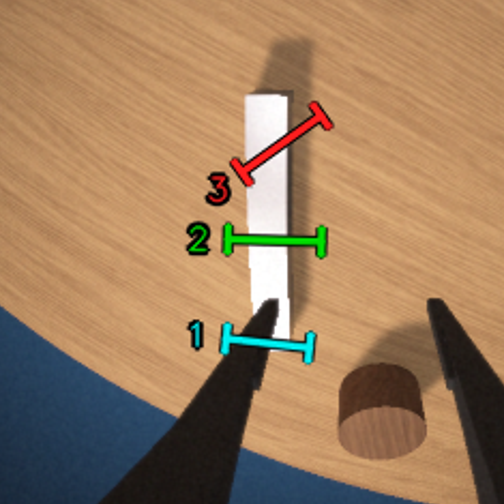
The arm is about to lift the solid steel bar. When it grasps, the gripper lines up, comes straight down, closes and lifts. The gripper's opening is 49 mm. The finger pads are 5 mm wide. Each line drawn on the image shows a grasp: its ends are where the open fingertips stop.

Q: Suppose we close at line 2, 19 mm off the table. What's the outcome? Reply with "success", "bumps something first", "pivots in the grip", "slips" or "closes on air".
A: success
